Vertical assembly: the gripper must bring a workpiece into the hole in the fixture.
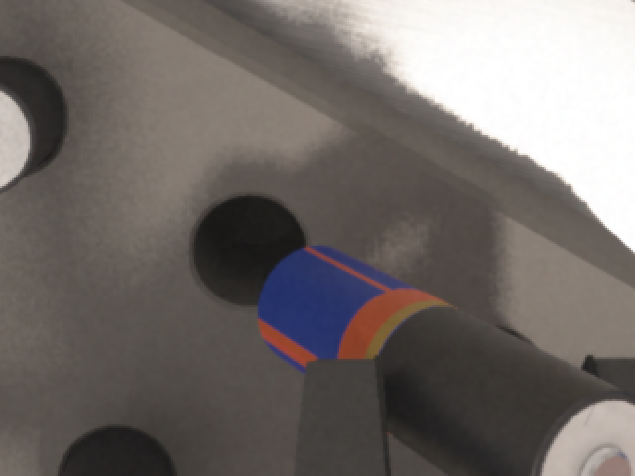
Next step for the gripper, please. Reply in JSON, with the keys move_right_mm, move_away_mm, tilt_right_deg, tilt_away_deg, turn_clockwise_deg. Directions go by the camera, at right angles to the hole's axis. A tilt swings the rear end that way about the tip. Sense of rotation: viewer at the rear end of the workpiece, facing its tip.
{"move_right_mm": -7.7, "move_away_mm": -2.0, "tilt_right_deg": -28, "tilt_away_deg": -1, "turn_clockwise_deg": 0}
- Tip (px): (310, 303)
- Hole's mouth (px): (249, 252)
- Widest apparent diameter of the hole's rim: 114 px
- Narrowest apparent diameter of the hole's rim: 111 px
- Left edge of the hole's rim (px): (193, 251)
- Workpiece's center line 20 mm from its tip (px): (402, 358)
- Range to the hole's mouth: 16.5 cm
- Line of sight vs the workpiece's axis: 34°
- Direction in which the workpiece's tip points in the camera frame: [-0.45, -0.10, 0.89]
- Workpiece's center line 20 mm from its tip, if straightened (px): (313, 361)
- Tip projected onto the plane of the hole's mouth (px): (308, 269)
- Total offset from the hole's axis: 8 mm
